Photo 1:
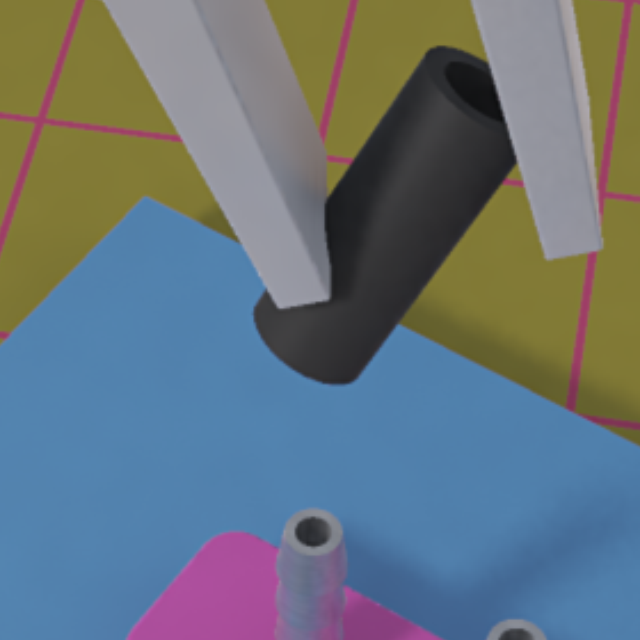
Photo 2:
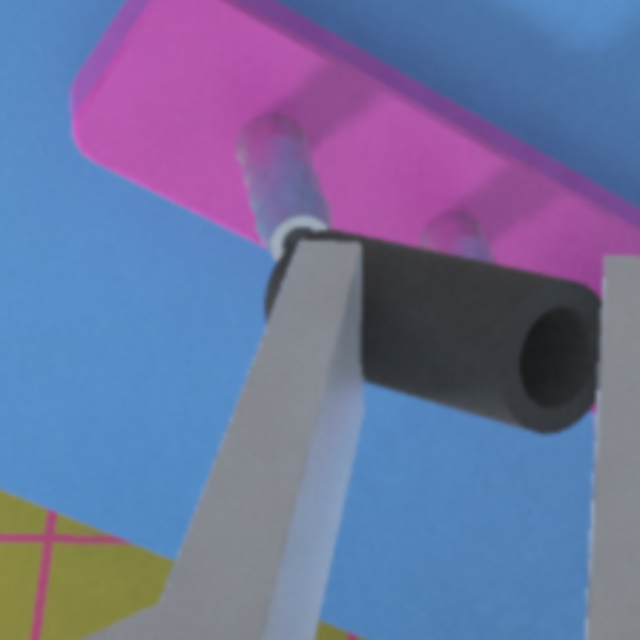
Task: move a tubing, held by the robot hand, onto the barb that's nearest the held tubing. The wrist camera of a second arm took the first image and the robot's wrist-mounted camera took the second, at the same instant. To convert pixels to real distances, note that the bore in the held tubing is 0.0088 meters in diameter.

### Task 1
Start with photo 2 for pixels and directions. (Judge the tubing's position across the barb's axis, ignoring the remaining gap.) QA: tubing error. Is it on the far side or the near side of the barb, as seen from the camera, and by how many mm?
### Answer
Near side, 6.4 mm
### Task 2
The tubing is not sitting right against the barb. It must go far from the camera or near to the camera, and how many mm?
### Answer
Far from the camera, by 6.4 mm.
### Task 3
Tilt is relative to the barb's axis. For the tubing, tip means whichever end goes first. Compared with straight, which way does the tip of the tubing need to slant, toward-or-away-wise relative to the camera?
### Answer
Toward the camera
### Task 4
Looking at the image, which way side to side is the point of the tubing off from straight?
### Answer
Left
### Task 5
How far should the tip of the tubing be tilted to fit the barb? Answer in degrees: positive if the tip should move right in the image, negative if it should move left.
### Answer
+31°
